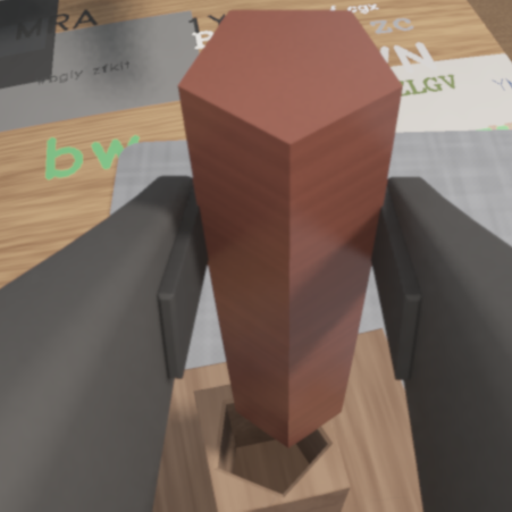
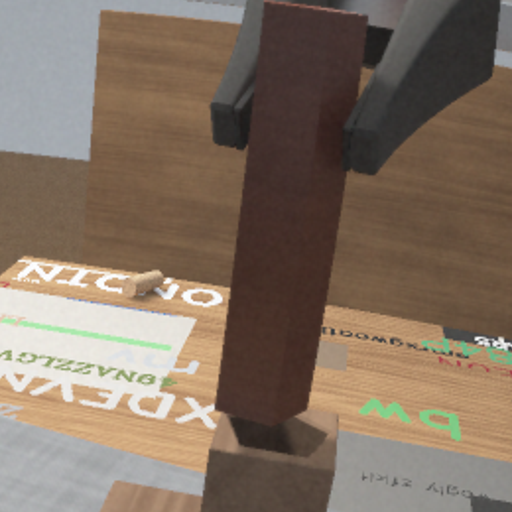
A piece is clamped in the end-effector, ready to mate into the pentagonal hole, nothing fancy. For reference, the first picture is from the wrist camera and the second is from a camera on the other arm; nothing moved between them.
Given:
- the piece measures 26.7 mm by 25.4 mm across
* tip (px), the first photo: [288, 396]
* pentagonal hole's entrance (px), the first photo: [269, 438]
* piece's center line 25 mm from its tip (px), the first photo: [289, 355]
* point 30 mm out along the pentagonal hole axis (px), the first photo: [265, 398]
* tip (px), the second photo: [257, 402]
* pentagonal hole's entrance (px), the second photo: [277, 429]
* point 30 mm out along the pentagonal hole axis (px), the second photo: [294, 332]
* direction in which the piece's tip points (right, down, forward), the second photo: [-0.08, 0.89, 0.46]
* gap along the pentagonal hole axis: 10.4 mm
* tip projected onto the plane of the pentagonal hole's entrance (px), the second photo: [251, 436]
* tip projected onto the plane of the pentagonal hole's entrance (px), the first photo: [288, 410]
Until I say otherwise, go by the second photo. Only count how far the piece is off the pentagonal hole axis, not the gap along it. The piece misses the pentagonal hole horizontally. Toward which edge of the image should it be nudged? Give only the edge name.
right
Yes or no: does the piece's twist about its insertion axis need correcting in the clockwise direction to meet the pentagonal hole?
No
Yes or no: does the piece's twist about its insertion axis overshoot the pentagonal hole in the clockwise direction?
Yes
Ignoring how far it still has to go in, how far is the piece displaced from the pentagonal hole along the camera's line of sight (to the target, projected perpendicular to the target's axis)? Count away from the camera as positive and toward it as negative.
-6.6 mm
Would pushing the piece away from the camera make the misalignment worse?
No
